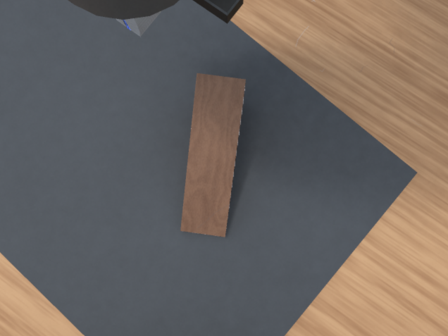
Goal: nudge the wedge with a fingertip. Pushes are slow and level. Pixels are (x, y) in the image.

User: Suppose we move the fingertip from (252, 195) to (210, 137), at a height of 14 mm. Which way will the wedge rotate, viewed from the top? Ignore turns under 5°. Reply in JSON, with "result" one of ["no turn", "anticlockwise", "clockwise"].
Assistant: {"result": "clockwise"}
